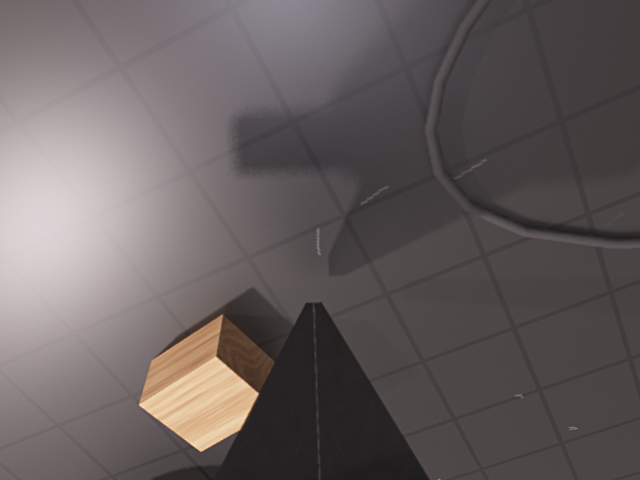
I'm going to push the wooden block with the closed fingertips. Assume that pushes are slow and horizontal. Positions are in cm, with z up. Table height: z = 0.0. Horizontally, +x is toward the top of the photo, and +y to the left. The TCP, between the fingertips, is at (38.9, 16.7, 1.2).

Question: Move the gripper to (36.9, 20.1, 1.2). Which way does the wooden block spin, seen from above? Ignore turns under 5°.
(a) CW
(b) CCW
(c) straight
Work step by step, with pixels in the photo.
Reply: The push goes from (313, 310) to (205, 362).
In the photo, it goes mostly left.
The center of mass is at (211, 383). Projected to the push's height, it's at (210, 389).
The push's line passes above the center of mass.
Pushing left, above the center of mass, turns it counterclockwise.
Answer: b

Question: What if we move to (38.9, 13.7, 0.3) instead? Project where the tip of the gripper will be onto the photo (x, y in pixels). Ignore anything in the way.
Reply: (407, 288)
